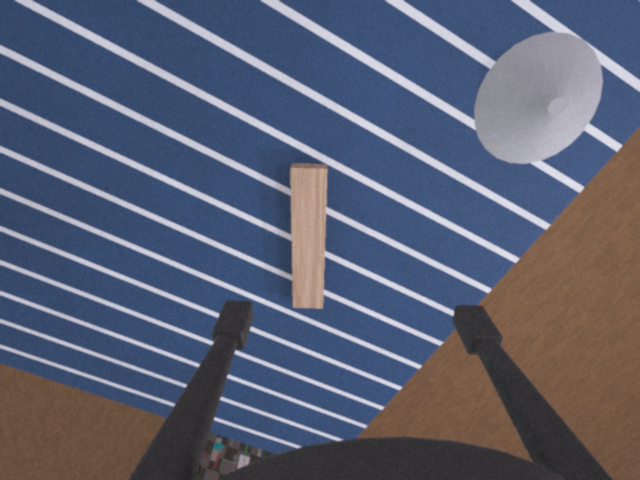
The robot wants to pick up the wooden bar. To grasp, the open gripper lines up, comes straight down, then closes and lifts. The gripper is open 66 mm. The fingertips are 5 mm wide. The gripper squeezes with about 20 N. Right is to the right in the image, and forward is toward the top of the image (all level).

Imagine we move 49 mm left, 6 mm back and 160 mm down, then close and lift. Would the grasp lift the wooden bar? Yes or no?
No
